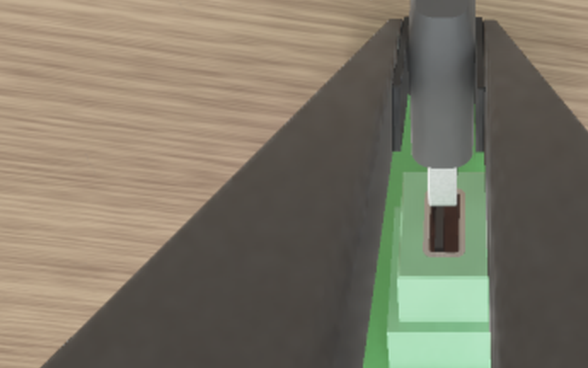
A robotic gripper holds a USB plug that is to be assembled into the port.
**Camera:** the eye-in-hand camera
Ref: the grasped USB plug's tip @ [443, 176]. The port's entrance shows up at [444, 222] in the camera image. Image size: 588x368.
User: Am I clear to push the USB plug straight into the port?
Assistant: Yes. It's lined up and straight, so push it straight in.
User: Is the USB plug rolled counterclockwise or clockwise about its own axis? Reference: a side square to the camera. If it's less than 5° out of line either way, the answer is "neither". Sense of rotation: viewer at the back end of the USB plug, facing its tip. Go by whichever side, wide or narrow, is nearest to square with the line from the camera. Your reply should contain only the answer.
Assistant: neither
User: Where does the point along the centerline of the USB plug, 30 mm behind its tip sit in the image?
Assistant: [442, 45]
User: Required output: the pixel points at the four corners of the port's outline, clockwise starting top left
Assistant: [430, 192], [460, 192], [459, 252], [428, 252]
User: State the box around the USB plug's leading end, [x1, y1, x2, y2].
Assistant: [428, 148, 457, 206]
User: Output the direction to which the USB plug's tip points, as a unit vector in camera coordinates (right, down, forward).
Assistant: [-0.02, 0.72, 0.69]
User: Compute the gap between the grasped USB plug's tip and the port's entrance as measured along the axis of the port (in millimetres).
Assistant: 11.8 mm
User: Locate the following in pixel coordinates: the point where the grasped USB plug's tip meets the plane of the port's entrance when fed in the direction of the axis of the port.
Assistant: [443, 221]
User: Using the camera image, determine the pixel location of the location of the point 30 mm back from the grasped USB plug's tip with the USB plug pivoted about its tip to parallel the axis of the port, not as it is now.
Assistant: [442, 45]
